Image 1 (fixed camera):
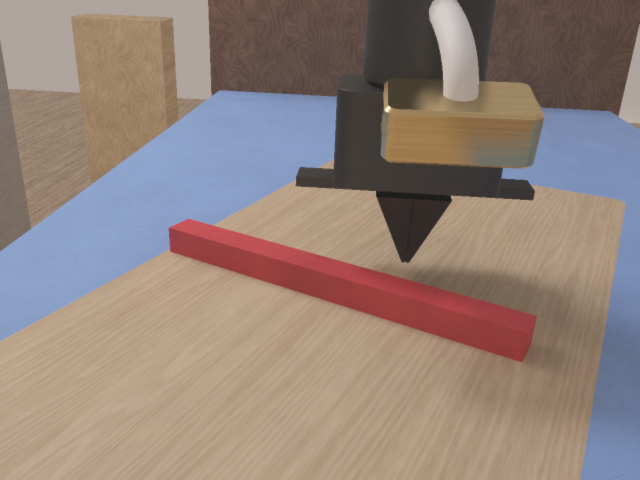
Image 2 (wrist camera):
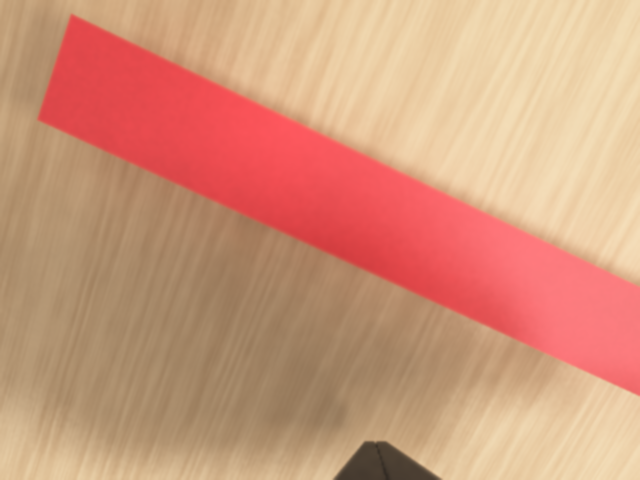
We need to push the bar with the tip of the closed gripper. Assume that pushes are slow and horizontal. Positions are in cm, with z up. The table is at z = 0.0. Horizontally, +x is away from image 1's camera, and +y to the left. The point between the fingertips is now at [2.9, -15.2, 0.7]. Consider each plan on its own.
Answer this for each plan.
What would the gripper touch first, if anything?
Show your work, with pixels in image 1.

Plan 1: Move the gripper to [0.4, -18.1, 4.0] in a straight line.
Path of the gripper's tip: [405, 260] to [472, 226]
Height above the table: 0.7 cm to 4.0 cm
Nothing is in the way.
Answer: Nothing

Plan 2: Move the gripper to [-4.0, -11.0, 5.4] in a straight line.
Path of the gripper's tip: [405, 260] to [337, 230]
Height above the table: 0.7 cm to 5.4 cm
Nothing is in the way.
Answer: Nothing

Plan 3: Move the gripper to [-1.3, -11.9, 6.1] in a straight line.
Path of the gripper's tip: [405, 260] to [356, 194]
Height above the table: 0.7 cm to 6.1 cm
Nothing is in the way.
Answer: Nothing
